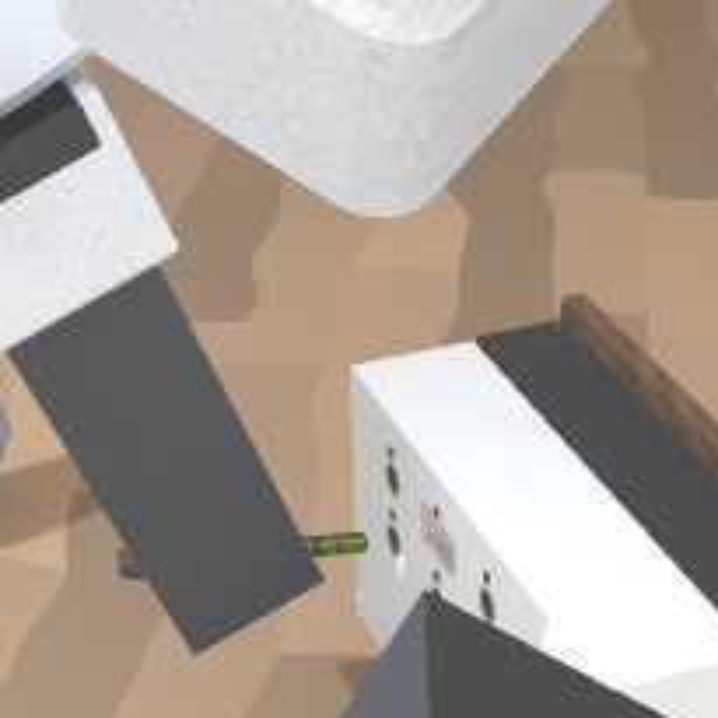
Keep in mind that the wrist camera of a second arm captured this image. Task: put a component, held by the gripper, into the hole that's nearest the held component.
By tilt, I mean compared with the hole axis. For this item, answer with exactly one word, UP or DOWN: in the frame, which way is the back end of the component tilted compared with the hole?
UP
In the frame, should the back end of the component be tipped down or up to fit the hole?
down
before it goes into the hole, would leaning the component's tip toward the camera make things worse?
yes
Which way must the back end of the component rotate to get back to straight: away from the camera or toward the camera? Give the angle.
Toward the camera, 13.7°
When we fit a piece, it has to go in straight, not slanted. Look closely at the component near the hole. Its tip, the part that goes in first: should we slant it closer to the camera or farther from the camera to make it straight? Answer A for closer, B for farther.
B
